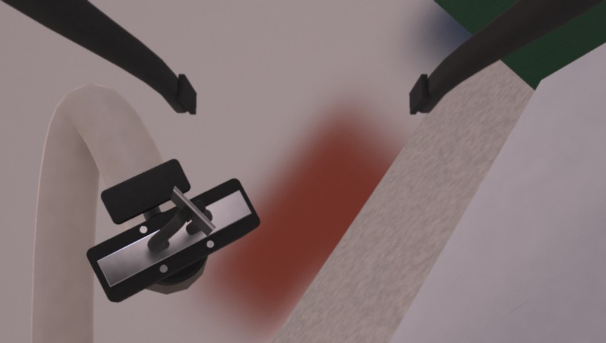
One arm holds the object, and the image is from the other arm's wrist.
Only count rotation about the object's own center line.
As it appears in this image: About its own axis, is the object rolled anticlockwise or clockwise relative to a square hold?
anticlockwise

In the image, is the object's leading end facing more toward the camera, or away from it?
toward
